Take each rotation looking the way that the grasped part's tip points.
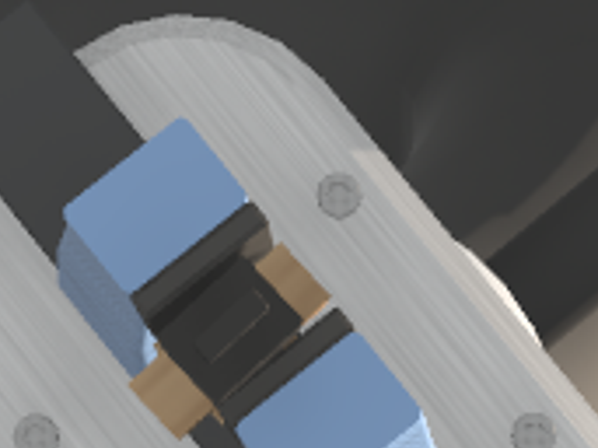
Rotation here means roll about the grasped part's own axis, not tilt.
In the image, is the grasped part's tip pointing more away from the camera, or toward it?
Toward
